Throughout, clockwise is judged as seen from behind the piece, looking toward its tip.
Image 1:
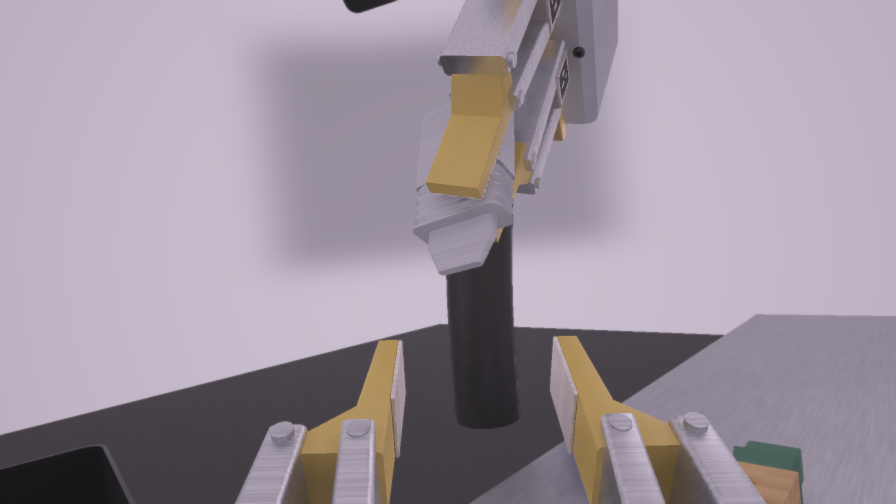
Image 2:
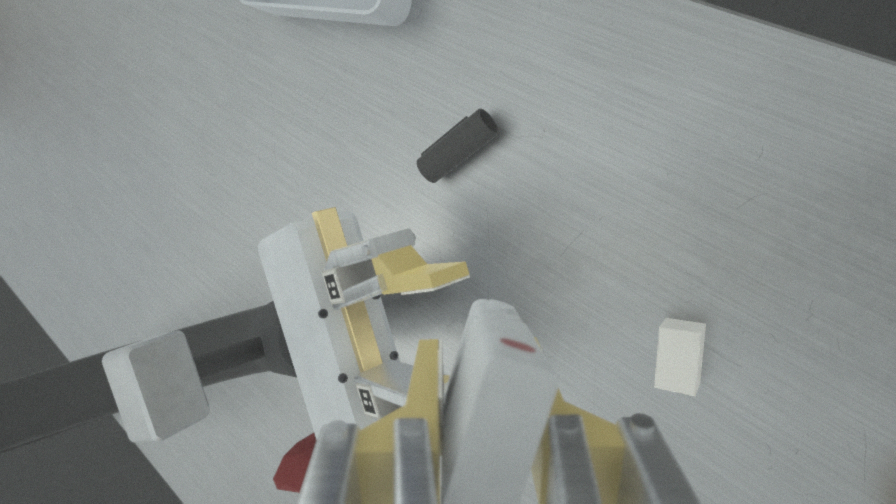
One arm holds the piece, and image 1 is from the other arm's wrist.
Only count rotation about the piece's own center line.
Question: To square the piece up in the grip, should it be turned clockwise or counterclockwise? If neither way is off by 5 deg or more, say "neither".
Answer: counterclockwise
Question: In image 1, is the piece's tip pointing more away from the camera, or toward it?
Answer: toward
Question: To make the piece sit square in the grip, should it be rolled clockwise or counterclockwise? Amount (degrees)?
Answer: 18 deg counterclockwise
